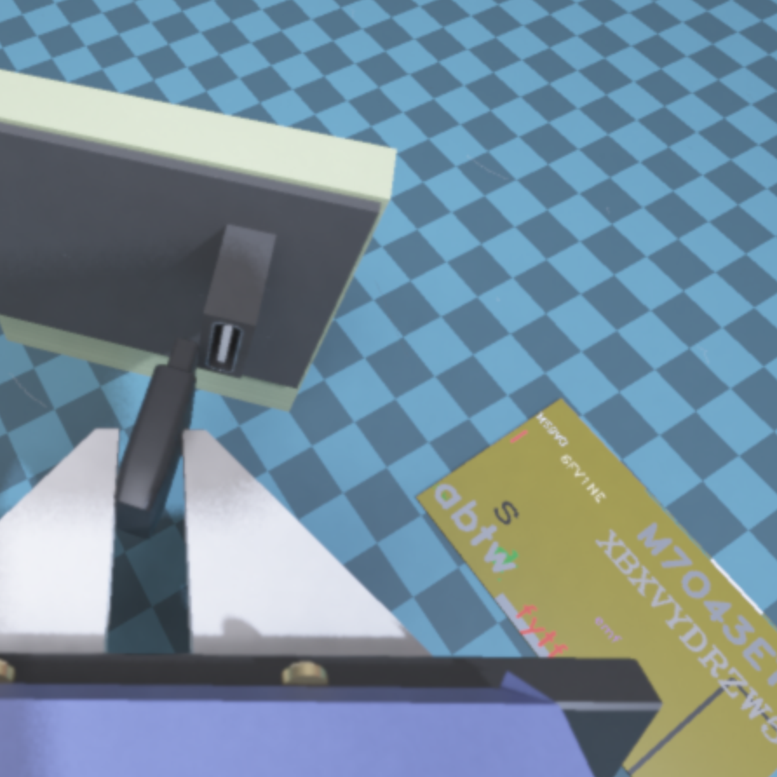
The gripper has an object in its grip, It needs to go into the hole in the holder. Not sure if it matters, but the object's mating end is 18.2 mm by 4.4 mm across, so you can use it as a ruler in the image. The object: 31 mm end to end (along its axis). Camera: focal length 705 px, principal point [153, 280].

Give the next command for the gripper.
Tilt the object's back end 3° right and 2° to the far side, pivoting on its tip. Shift the object 6 mm right and 6 mm to the near side. Then slide it straight in.
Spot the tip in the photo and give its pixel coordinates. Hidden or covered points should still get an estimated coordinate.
[185, 362]
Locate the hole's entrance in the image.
[223, 348]
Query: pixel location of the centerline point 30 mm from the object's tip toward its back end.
[133, 516]
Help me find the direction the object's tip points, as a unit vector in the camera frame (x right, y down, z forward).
[0.31, -0.80, 0.52]
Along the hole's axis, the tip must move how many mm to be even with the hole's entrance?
2 mm
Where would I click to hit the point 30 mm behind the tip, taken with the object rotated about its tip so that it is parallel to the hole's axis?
[142, 520]
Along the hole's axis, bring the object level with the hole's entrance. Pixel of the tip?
[188, 353]
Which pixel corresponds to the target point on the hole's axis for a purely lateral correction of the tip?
[221, 357]
